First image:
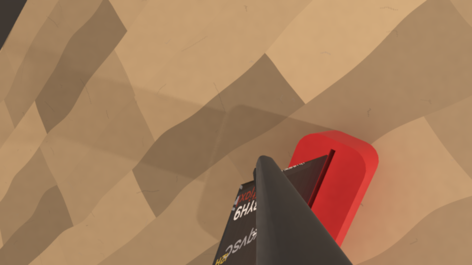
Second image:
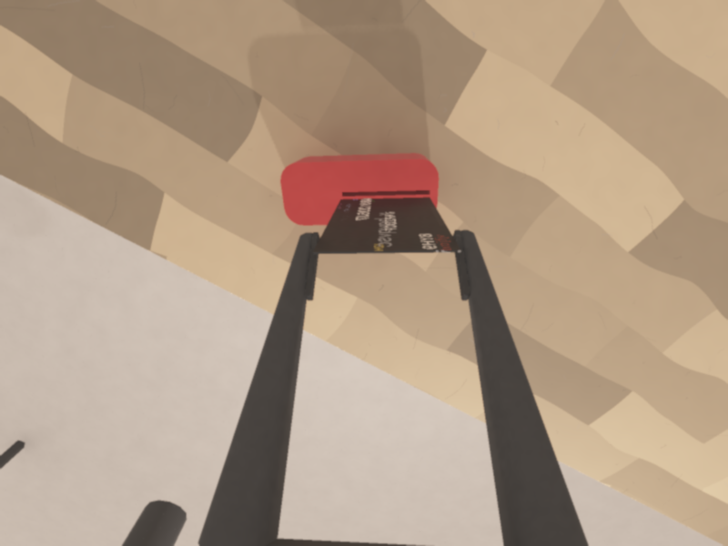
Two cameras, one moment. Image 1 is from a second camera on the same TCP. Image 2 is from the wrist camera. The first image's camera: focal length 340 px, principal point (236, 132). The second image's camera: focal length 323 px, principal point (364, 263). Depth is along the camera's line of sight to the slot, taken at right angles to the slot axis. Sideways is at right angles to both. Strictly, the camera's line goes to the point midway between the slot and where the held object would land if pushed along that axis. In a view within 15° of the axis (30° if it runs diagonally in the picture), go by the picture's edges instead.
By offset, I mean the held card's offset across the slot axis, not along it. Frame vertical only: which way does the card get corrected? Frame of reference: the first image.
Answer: Toward the top

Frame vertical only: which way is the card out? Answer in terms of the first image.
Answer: Toward the bottom
